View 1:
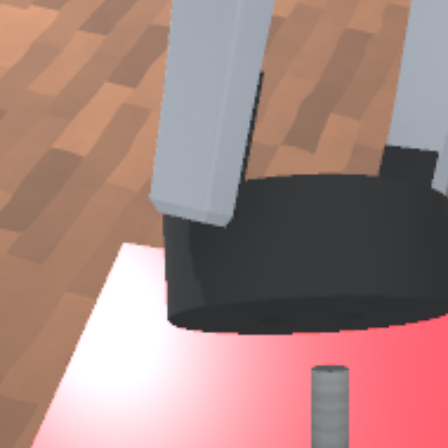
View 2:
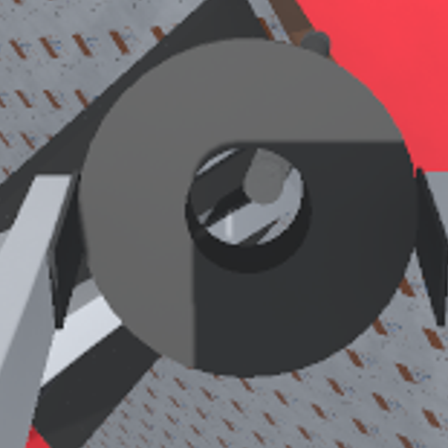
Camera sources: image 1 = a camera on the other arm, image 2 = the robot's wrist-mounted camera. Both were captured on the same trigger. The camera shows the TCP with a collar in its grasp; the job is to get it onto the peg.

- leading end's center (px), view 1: [312, 318]
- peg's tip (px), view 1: [330, 368]
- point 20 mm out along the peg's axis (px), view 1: [330, 255]
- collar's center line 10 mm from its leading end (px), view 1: [309, 262]
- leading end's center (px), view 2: [245, 189]
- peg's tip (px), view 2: [263, 186]
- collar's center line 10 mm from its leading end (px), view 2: [247, 201]
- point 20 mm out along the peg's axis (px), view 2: [246, 231]
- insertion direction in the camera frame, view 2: [0.16, -0.27, 0.95]
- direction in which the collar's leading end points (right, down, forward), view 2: [-0.01, -0.08, 1.00]
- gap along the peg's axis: 8.9 mm
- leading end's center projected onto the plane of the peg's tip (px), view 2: [253, 171]
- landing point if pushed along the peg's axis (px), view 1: [312, 368]
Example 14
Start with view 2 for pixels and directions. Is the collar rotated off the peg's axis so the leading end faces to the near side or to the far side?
far side
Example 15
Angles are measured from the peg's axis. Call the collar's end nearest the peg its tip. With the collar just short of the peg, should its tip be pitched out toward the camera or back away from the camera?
Out toward the camera
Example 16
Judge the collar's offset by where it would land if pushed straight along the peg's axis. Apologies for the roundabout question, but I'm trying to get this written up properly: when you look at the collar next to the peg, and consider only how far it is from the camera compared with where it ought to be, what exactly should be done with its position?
Move it farther from the camera
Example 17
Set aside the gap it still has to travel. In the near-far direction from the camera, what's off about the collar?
It's too near the camera.
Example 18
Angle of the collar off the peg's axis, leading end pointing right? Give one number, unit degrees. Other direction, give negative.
-5
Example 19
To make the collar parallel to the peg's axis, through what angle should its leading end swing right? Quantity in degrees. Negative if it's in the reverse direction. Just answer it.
5
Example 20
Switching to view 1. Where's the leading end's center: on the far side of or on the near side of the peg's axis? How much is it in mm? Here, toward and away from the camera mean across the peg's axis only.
0.3 mm to the far side
